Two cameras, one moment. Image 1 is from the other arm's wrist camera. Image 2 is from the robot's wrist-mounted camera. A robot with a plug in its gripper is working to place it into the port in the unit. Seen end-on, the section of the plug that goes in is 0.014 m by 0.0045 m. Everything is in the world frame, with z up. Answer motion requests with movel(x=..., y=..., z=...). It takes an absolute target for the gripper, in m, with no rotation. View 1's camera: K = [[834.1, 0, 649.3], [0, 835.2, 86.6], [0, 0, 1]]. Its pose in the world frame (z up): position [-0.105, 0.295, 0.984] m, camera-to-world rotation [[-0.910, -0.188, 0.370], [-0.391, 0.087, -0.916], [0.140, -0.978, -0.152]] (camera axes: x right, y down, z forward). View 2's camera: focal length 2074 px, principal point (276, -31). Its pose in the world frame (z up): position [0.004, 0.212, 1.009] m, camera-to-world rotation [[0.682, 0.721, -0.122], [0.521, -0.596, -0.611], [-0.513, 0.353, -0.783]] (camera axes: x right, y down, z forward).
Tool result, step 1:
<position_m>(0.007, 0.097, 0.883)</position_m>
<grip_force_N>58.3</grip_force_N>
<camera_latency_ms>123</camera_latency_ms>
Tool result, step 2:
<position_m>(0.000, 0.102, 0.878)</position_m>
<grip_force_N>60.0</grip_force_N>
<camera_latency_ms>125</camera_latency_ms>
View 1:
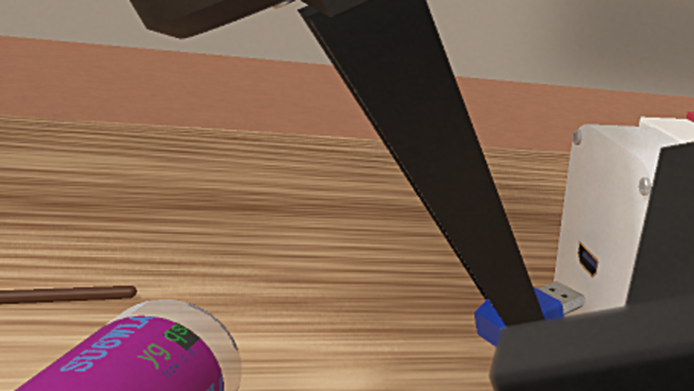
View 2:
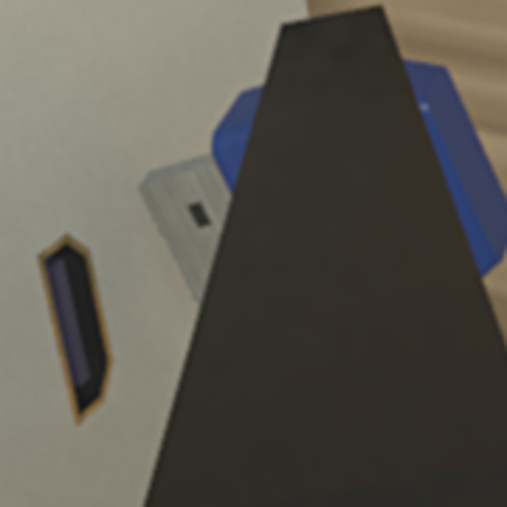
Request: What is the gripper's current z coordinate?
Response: 0.878
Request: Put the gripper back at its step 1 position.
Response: movel(x=0.007, y=0.097, z=0.883)
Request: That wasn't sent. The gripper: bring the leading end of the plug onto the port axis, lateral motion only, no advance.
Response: movel(x=0.002, y=0.100, z=0.887)
